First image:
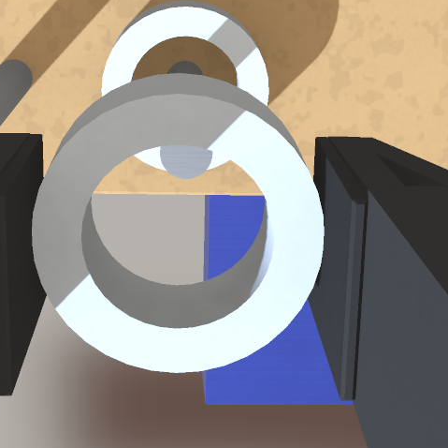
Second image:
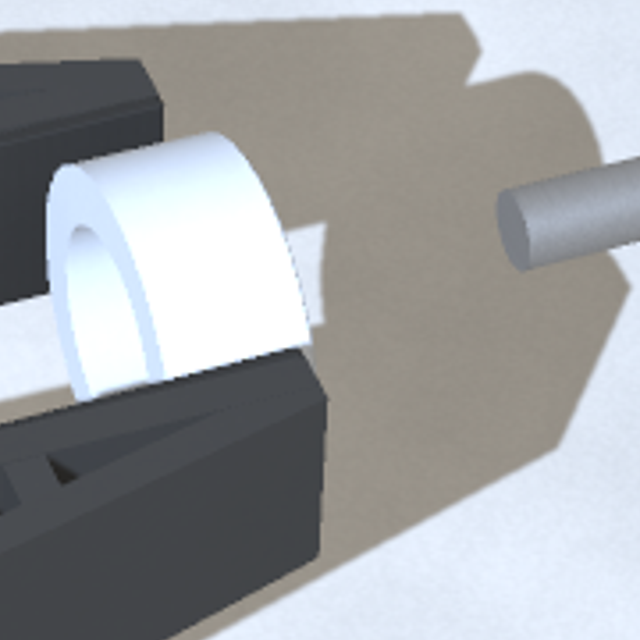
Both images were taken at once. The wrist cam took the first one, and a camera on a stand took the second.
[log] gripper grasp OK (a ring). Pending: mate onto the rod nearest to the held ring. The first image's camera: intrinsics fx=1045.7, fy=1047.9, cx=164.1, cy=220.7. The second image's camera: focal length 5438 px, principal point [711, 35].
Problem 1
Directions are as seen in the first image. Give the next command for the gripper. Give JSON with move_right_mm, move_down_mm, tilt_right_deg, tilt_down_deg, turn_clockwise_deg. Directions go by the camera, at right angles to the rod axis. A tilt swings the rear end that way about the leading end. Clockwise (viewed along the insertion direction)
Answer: {"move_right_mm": 1.0, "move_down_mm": 0.0, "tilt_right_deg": 0, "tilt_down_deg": 0, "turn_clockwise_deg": 0}
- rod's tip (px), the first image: [186, 153]
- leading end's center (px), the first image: [177, 203]
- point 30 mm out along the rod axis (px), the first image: [187, 223]
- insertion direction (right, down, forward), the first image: [0.02, -0.30, 0.96]
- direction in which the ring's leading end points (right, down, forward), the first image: [0.01, -0.30, 0.95]
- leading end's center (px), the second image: [252, 305]
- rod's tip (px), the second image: [513, 230]
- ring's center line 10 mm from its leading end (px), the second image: [131, 335]
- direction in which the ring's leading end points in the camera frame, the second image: [0.90, -0.21, 0.38]
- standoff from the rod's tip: 22.8 mm
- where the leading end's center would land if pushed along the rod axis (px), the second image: [518, 238]
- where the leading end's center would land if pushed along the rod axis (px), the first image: [178, 153]
